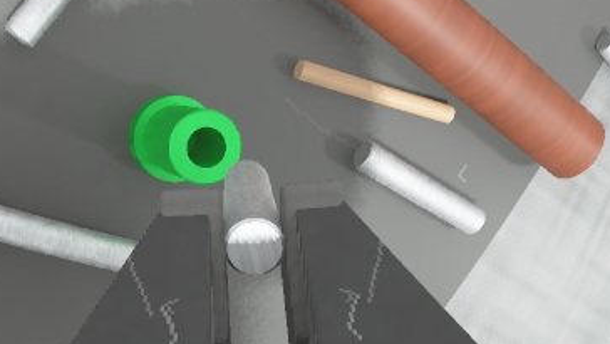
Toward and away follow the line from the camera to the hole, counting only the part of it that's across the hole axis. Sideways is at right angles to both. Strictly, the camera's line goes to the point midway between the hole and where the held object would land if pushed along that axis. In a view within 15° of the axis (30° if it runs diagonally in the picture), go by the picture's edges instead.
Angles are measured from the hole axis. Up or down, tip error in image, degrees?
Up 10°

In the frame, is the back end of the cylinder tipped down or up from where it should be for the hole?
down

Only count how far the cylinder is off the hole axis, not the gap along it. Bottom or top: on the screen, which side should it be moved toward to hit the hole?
top

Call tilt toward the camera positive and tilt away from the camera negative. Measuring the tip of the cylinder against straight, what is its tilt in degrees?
-18°

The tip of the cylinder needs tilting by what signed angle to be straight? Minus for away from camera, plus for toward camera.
+18°
